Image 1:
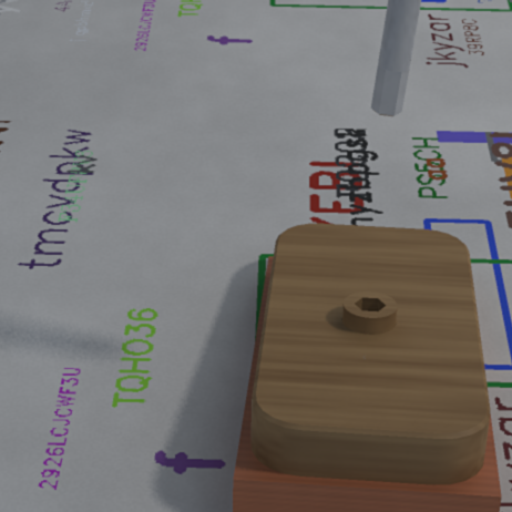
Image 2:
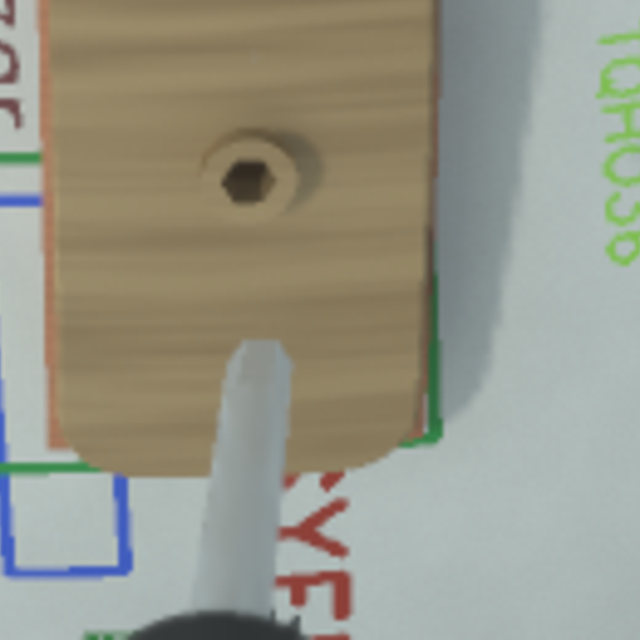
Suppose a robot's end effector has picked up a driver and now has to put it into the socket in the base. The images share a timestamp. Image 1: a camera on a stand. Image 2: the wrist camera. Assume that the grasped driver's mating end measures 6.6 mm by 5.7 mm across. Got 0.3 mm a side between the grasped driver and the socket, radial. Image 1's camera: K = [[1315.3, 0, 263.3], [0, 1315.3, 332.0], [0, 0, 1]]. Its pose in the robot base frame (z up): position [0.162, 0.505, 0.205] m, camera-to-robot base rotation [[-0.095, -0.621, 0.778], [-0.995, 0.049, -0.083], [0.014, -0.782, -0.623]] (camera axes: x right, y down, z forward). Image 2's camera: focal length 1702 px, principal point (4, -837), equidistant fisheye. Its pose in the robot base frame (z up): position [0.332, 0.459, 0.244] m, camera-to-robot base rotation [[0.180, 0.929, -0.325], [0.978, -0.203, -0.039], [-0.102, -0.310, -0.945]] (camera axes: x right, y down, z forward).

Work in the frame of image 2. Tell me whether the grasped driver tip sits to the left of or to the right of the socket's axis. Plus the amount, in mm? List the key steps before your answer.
Tip at (260, 361), socket at (248, 182)
Gap along the axis ≈ 45.9 mm
Pushed straight in, it lands at (246, 187)
Its miss has a component of 2.9 px to the left
Scale that way ≈ 7.92 px/mm
Offset = 2.9 / 7.92 = 0.4 mm
=> left, 0.4 mm
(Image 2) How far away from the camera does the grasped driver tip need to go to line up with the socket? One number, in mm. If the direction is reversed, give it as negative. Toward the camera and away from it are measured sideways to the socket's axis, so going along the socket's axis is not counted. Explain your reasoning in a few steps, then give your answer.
Image 2: tip at (260, 361), socket at (248, 182)
Image 1: tip at (386, 111), socket at (370, 304)
Let g be the gap along the axis, d the offset away from image 2's camera, and s the offset to the right in image 2
s ≈ -0.4 mm
In image 2 it looks 19.8 mm out along the axis: 0.42 g + 0.91 d = 19.8
In image 1 it looks 40.6 mm out along the axis: 0.88 g + 0.48 d - 0.05 s = 40.6
Solving: g = 45.8 mm, d = 0.6 mm
=> -0.6
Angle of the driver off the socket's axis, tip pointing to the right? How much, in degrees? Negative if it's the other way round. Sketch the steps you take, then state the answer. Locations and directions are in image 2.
Tip at (260, 361)
30 mm back along its center line: (242, 516)
If it were straight, that would be at (271, 520)
The difference has a component of 29.2 px to the left
At about 11.65 px/mm, that's 29.2 / 11.65 = 2.5 mm
Its tail end leans asin(2.5 / 30) = 5° that way, so its tip points to the right
=> 5
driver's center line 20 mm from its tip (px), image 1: (401, 18)
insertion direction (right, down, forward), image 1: [-0.02, 0.86, 0.50]
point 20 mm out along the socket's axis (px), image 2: (254, 249)
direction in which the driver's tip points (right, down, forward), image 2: [0.18, 0.18, 0.97]
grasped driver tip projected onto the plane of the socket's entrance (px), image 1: (371, 302)
